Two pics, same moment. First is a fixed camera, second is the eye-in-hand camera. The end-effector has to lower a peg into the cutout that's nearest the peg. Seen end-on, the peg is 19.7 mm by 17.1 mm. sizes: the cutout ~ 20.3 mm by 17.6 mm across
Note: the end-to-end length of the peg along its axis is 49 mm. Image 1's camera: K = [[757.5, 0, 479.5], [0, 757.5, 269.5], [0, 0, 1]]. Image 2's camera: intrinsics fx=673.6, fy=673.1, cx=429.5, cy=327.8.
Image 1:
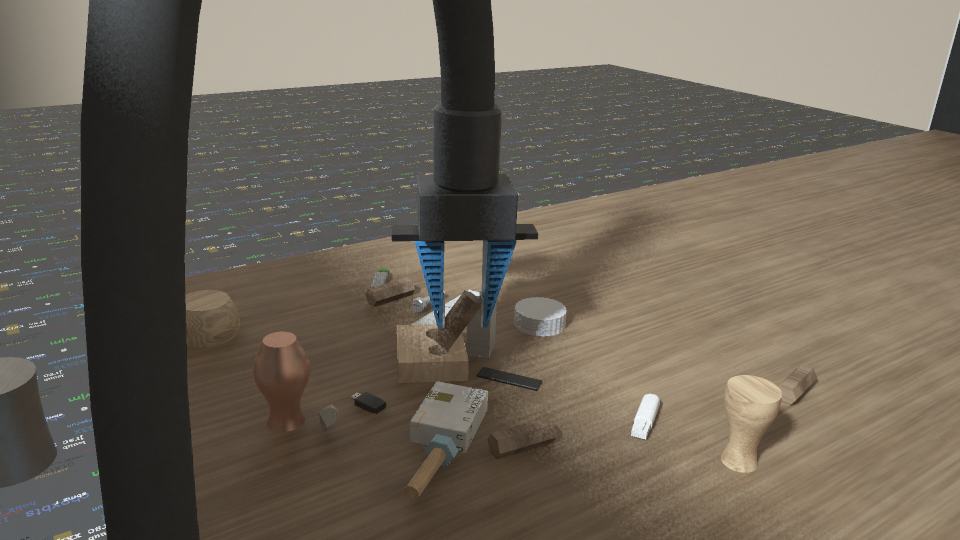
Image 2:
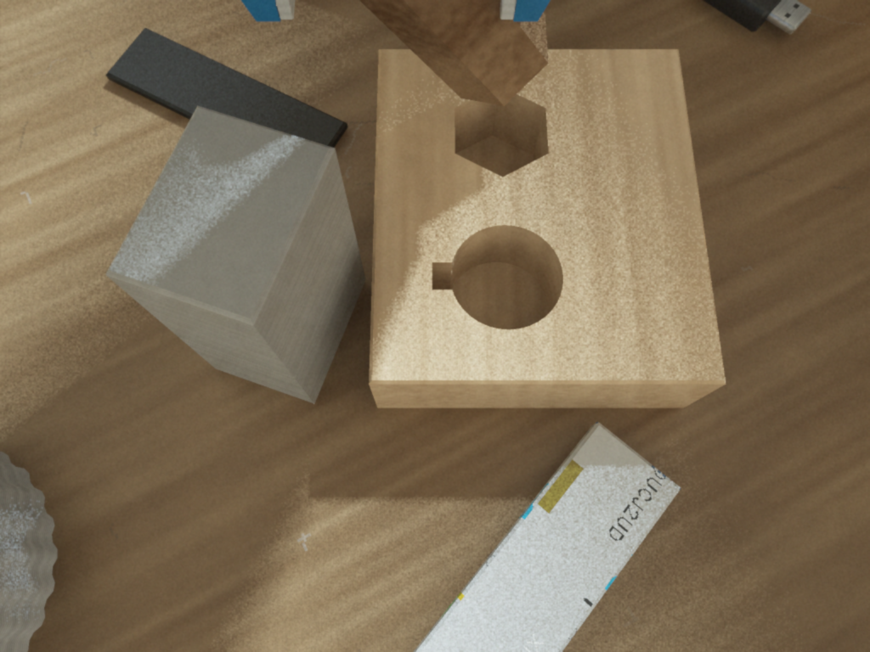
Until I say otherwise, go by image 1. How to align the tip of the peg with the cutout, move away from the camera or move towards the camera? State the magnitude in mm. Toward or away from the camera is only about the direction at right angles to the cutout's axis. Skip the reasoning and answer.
away, 6.6 mm

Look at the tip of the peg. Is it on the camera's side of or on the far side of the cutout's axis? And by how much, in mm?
camera's side, 6.6 mm

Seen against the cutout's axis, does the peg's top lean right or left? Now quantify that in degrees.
right, 33°

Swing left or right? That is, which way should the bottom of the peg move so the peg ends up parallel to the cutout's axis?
right

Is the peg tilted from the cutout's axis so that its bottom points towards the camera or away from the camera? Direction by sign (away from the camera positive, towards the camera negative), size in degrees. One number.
-6

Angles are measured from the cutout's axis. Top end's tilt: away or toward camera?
away

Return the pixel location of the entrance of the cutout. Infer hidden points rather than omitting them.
[439, 350]

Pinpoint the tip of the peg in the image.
[440, 341]

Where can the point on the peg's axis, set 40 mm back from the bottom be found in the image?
[467, 305]

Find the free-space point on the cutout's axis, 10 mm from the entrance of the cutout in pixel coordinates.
[439, 340]

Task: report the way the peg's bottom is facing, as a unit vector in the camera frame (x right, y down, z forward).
[-0.57, 0.79, 0.23]

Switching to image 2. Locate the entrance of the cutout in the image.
[500, 130]

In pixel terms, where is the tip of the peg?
[501, 57]

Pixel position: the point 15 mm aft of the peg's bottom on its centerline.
[457, 5]

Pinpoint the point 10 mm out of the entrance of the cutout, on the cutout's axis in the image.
[506, 96]

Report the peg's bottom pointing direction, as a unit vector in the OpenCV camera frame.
[0.55, 0.22, 0.80]

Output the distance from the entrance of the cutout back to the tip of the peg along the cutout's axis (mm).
12.1 mm

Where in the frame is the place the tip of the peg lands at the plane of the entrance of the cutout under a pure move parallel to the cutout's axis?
[495, 100]

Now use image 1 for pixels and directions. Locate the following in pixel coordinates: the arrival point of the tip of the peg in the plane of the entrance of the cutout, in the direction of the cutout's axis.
[440, 353]
